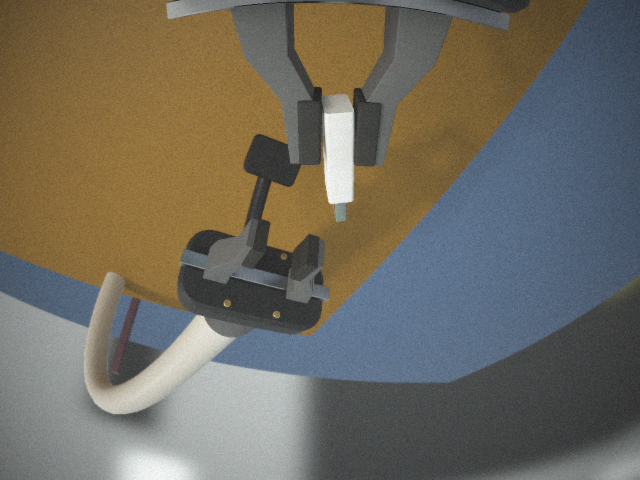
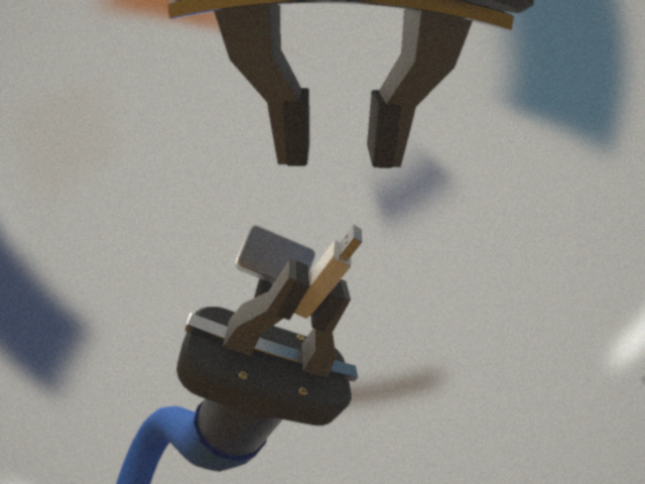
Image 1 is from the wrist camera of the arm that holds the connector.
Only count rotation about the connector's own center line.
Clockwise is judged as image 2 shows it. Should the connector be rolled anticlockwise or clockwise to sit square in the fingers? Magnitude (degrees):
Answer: Anticlockwise, 6.5°
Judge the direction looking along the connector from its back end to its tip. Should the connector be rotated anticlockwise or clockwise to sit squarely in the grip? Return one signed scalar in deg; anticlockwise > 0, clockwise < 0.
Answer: -6.5
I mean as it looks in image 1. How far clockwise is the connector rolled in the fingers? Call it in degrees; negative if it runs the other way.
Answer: -6.5
